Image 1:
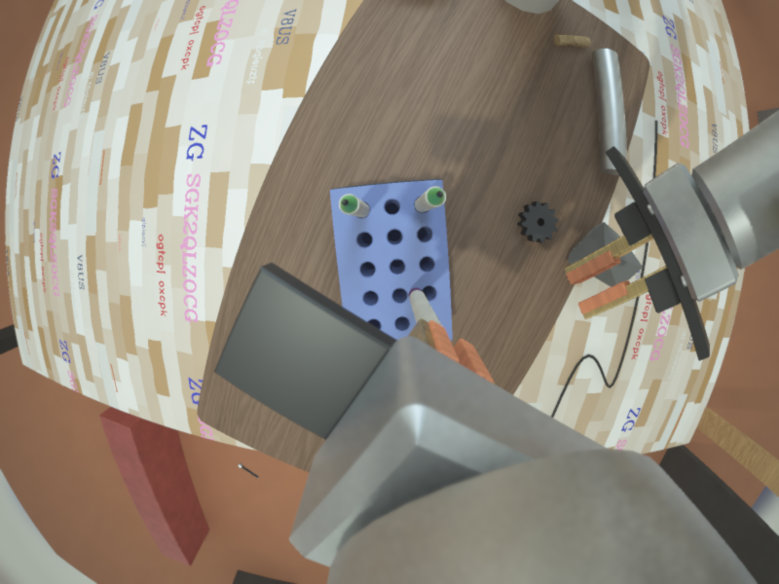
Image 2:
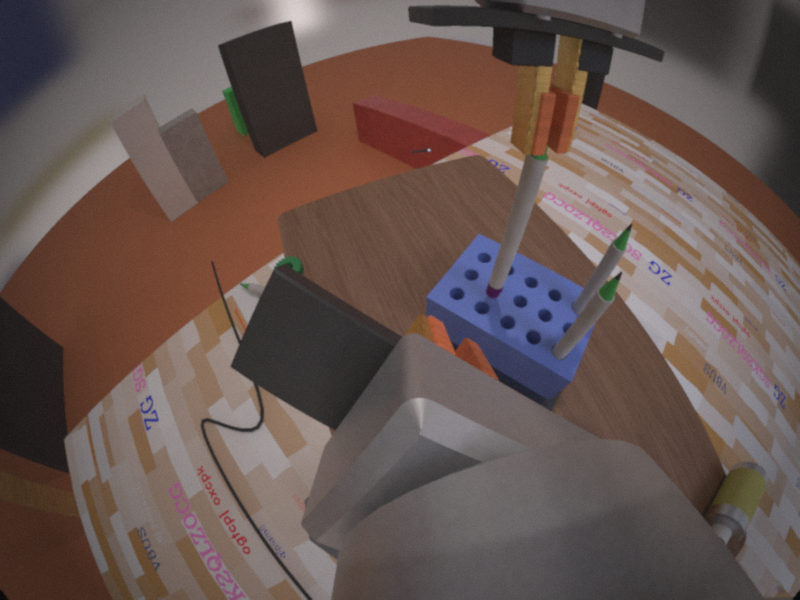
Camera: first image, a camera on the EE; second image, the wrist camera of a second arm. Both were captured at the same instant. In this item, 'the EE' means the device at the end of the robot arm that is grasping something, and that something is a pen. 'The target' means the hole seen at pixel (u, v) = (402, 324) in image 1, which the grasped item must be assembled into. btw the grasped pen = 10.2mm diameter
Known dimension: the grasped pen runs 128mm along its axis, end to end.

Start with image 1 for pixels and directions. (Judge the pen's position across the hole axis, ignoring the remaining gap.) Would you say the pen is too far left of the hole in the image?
No

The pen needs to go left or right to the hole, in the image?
Left

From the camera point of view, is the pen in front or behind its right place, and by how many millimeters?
In front, 21.3 mm

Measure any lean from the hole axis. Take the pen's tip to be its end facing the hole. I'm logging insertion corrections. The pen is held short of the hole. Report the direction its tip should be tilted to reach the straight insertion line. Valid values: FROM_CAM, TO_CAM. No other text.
TO_CAM
